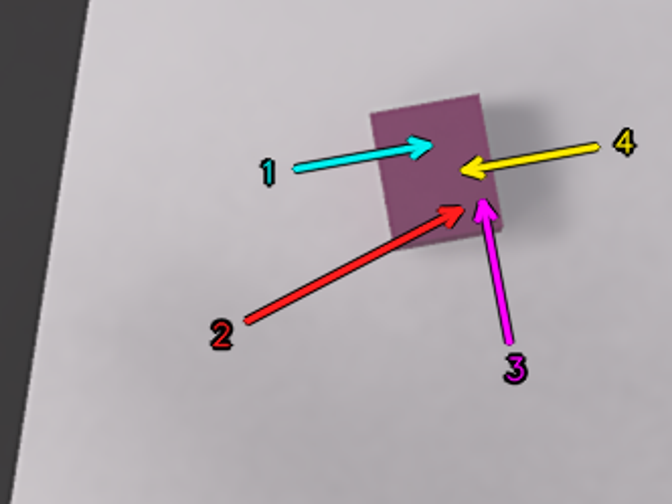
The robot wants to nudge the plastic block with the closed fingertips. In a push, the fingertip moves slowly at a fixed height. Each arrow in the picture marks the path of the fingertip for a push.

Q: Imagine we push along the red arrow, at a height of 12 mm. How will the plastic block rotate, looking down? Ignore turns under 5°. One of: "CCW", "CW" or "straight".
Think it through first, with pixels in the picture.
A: The push goes from (247, 320) to (459, 210).
In the picture, it goes mostly right.
The center of mass is at (435, 173).
The push's line passes below the center of mass.
Pushing right, below the center of mass, turns it counterclockwise.
Answer: CCW
